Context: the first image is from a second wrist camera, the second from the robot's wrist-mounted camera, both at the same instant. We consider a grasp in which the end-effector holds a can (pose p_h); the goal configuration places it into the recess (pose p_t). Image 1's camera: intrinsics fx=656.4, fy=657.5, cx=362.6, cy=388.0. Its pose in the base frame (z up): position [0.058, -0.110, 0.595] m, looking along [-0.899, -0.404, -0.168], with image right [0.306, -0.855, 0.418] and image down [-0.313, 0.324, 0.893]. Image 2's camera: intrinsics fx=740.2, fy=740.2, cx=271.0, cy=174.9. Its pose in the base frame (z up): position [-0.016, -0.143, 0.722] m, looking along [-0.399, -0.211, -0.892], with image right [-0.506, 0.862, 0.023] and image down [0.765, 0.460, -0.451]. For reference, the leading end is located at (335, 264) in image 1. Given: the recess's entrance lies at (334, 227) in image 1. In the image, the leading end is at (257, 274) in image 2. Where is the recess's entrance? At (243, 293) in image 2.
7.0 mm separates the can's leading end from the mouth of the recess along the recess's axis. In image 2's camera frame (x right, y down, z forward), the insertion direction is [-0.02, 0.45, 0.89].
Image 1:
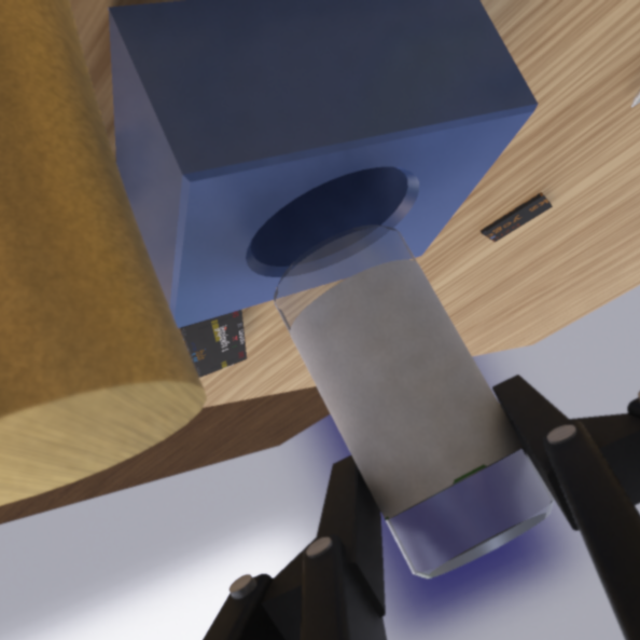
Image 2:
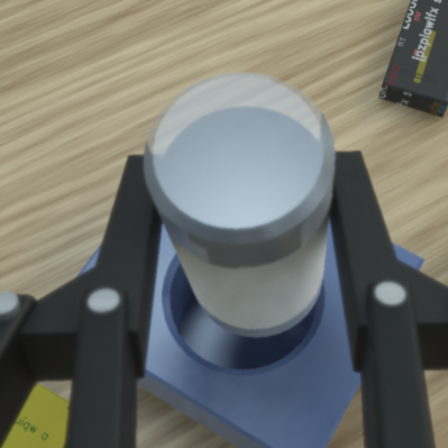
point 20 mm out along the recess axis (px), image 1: (371, 304)
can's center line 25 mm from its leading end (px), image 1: (386, 358)
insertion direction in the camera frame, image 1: [-0.42, -0.89, 0.17]
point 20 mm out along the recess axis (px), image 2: (242, 266)
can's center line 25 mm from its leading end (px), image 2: (252, 240)
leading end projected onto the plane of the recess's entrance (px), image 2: (257, 283)
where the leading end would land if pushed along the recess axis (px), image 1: (322, 238)

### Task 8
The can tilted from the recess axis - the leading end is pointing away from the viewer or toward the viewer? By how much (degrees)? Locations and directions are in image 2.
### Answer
2° away

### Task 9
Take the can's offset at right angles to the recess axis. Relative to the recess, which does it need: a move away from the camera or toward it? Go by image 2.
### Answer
toward

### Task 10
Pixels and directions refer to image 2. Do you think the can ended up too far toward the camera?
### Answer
No

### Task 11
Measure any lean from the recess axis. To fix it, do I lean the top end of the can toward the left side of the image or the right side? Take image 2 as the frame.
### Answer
Right side

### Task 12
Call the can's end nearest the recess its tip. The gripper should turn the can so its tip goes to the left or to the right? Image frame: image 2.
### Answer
So the tip goes to the left.
